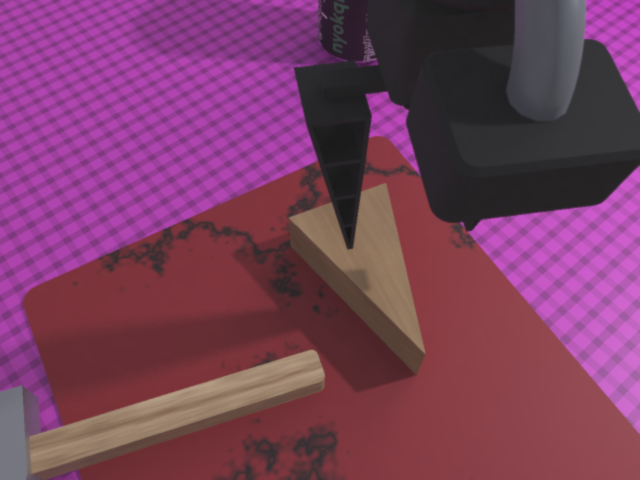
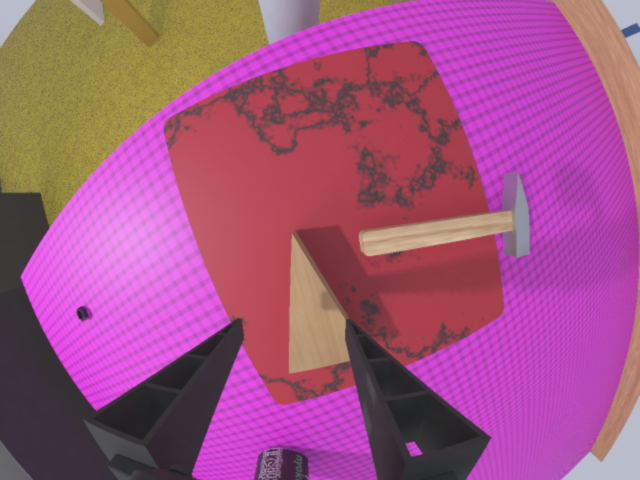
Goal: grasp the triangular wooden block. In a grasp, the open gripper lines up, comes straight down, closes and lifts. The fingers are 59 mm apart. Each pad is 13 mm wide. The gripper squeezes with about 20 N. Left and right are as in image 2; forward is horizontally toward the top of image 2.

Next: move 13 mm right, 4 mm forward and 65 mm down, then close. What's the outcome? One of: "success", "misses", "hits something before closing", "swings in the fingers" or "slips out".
success
